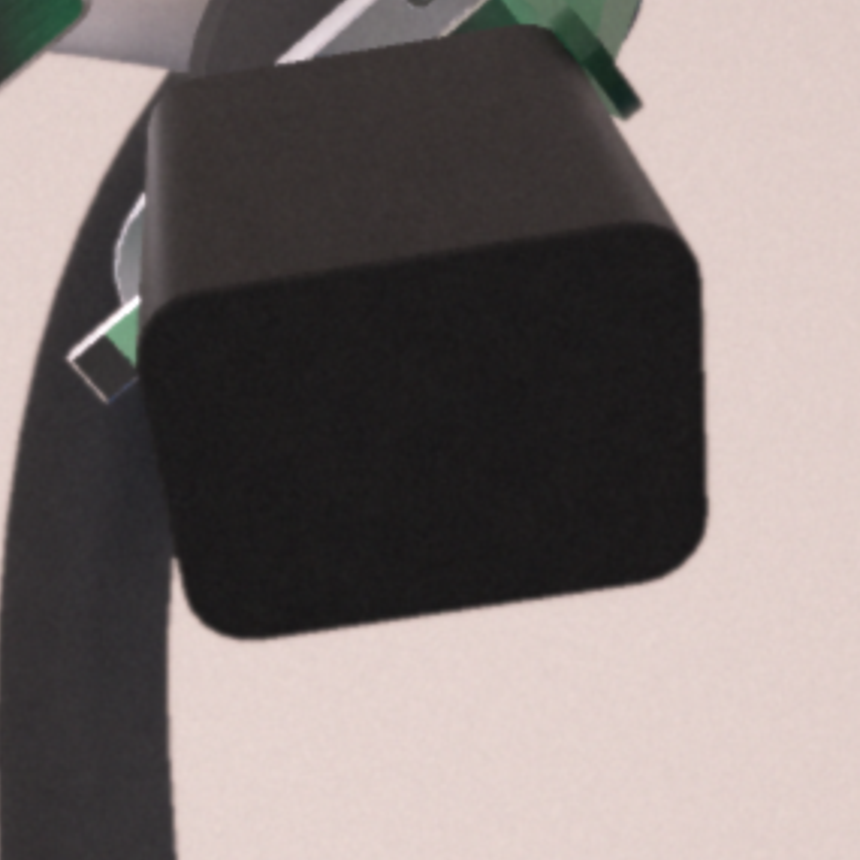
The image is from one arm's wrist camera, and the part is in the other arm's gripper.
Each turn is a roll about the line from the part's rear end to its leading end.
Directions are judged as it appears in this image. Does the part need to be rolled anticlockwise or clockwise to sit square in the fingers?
Anticlockwise
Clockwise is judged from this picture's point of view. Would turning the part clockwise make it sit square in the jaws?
No
